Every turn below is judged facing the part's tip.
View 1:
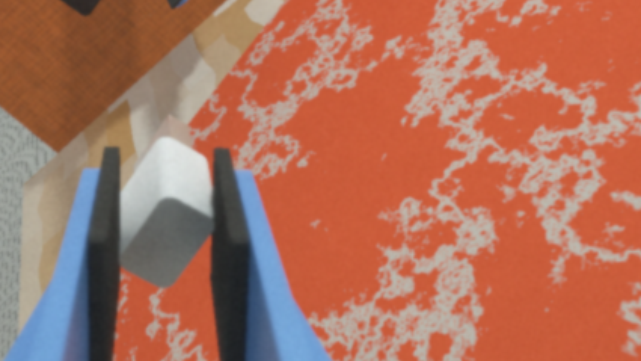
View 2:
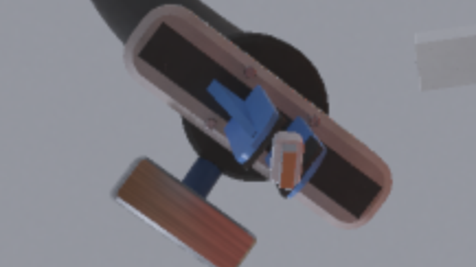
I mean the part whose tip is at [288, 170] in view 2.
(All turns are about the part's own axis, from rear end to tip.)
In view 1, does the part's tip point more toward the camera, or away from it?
away
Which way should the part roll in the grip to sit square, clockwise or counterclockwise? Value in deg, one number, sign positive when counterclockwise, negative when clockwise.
-32
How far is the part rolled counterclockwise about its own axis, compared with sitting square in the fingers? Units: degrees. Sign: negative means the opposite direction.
32
